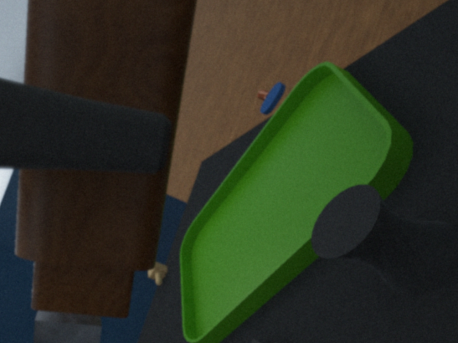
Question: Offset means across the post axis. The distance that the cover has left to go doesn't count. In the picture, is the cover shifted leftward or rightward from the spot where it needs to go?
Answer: It's shifted rightward.
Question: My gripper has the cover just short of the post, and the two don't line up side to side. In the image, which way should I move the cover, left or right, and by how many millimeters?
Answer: Left, 2.3 mm
